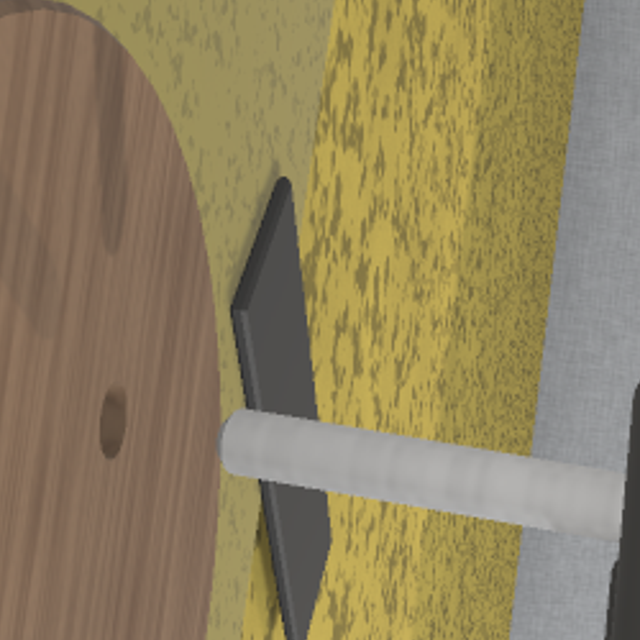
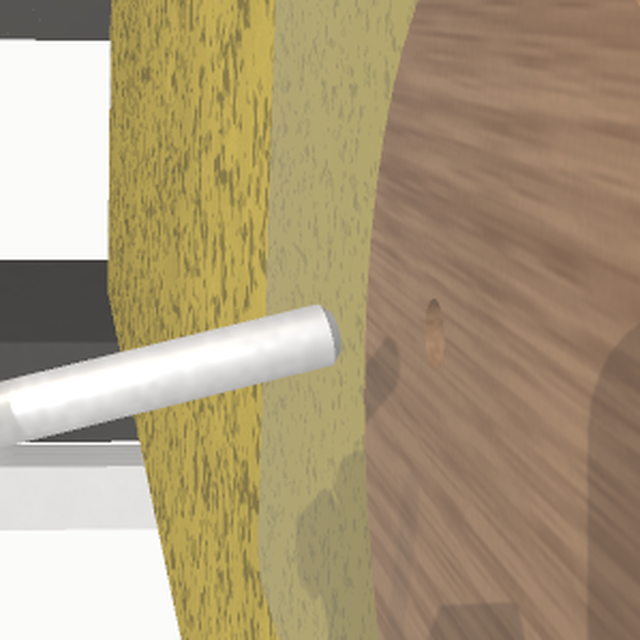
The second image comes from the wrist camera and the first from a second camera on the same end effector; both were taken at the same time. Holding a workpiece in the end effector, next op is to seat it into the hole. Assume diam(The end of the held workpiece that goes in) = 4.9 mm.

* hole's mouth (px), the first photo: (113, 420)
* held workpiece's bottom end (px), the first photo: (227, 439)
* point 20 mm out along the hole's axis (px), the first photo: (391, 452)
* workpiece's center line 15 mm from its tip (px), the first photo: (420, 472)
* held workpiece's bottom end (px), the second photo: (334, 332)
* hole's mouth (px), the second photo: (434, 334)
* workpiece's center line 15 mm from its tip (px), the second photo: (151, 377)
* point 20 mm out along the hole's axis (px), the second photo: (184, 335)
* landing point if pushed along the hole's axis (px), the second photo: (435, 331)
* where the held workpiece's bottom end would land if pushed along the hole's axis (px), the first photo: (114, 426)
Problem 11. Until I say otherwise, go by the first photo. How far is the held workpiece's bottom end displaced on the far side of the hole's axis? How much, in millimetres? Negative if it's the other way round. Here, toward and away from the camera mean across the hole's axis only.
+0.3
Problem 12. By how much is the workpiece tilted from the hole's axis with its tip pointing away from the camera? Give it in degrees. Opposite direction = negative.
+13
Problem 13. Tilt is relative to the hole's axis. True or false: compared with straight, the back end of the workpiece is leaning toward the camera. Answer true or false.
true
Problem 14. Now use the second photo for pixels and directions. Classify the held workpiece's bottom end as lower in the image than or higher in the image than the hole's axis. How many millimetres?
higher, 0.2 mm
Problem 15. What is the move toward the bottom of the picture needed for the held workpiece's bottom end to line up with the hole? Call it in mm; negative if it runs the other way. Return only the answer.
+0.2
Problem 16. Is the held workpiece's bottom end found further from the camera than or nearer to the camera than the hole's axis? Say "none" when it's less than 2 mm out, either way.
none
